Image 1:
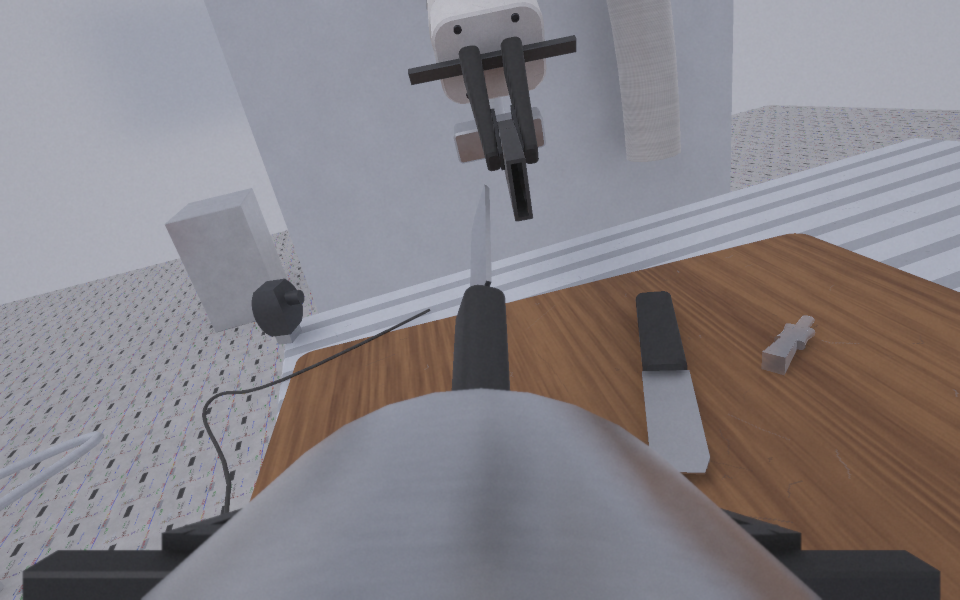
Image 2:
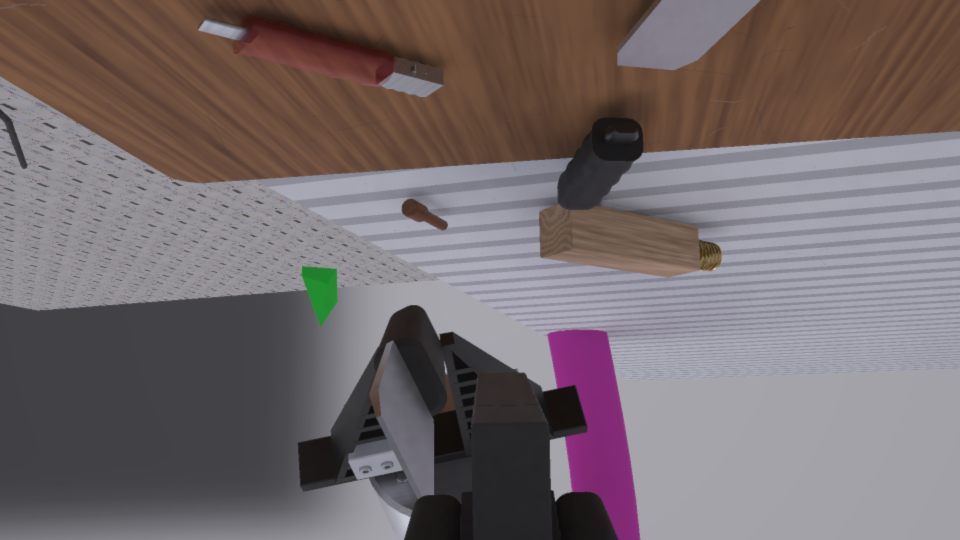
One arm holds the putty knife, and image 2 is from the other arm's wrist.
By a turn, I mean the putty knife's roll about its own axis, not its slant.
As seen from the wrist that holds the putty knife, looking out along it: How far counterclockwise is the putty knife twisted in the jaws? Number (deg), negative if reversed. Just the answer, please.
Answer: -14.9
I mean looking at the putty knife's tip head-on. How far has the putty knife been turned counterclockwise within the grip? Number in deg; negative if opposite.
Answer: 14.9
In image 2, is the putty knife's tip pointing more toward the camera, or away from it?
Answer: toward
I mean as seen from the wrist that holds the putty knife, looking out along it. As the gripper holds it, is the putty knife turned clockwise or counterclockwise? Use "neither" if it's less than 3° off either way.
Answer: clockwise
